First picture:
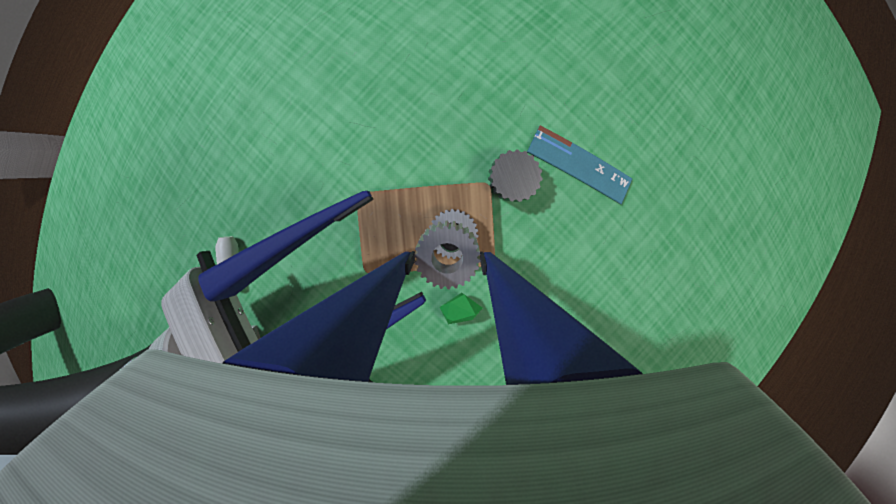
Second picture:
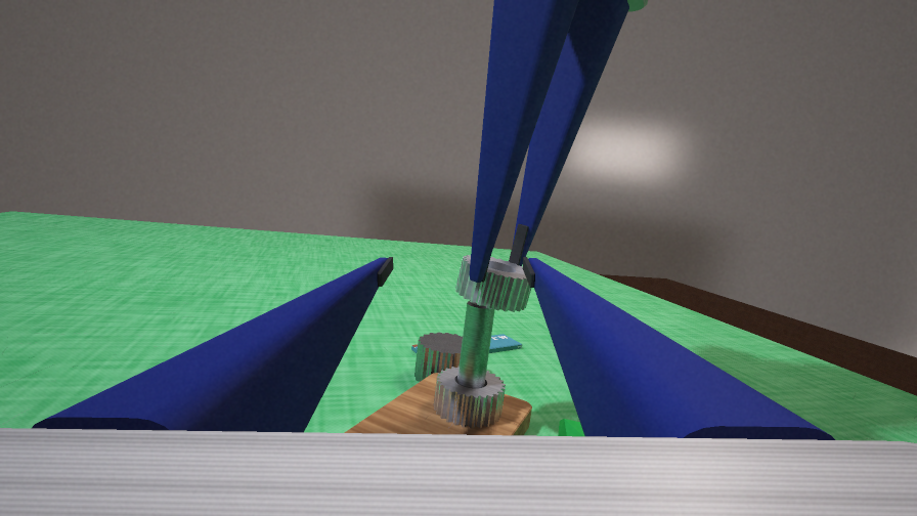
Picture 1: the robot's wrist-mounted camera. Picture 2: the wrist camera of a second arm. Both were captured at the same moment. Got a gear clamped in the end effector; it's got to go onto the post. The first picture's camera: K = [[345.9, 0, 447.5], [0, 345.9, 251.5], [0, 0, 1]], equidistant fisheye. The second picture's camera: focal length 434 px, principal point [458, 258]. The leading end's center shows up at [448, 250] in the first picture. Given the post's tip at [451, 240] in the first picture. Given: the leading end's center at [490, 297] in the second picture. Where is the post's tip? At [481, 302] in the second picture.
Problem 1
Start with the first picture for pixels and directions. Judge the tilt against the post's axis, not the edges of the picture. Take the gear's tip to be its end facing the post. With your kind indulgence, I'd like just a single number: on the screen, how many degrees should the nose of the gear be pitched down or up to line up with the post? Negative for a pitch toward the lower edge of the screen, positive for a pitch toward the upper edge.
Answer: -7.7°
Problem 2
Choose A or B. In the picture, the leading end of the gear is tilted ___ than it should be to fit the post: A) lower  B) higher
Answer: B
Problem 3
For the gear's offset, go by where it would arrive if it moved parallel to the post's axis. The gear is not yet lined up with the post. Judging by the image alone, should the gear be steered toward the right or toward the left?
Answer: Toward the right
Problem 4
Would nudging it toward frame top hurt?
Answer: No
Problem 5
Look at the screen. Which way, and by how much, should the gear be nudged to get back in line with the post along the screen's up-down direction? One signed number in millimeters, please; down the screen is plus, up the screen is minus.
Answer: -4.9 mm
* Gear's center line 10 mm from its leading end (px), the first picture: [447, 255]
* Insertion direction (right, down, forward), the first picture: [0.04, -0.14, 0.99]
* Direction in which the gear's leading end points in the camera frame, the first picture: [0.04, -0.27, 0.96]
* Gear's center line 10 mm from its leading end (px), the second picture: [496, 276]
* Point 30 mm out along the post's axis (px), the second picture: [490, 237]
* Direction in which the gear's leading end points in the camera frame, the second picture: [-0.23, 0.95, 0.22]
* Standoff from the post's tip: 4.0 mm
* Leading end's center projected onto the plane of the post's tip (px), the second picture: [489, 305]
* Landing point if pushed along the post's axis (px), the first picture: [448, 249]
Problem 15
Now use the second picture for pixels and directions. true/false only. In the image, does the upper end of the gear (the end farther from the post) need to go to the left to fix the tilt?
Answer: true
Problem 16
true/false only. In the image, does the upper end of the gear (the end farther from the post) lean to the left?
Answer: false
